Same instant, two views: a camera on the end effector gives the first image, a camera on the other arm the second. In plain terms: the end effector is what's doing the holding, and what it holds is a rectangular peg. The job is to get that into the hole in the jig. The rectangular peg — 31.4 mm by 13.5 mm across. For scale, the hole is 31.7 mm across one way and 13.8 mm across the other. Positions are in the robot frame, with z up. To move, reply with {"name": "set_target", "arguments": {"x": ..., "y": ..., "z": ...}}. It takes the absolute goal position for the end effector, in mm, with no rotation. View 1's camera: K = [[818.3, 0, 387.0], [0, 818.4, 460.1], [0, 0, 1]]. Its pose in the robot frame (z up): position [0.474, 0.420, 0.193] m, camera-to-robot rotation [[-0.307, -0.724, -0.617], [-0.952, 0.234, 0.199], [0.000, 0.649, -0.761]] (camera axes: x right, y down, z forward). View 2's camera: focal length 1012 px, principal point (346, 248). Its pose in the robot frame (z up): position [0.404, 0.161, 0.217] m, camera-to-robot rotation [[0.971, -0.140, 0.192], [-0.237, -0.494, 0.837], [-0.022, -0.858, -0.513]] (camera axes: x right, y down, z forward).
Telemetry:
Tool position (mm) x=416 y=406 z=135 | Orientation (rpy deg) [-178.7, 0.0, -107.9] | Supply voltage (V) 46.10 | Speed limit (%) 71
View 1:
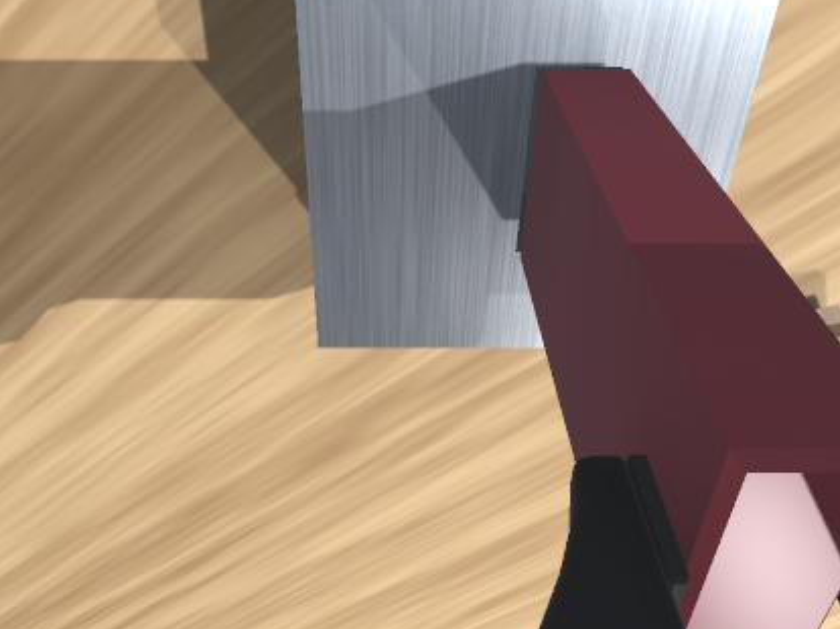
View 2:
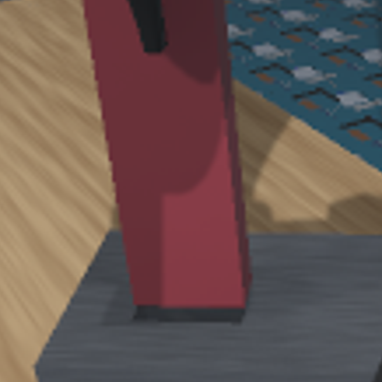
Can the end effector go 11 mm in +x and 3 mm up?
{"name": "set_target", "arguments": {"x": 427, "y": 406, "z": 138}}

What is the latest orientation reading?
[-178.7, 0.0, -107.9]
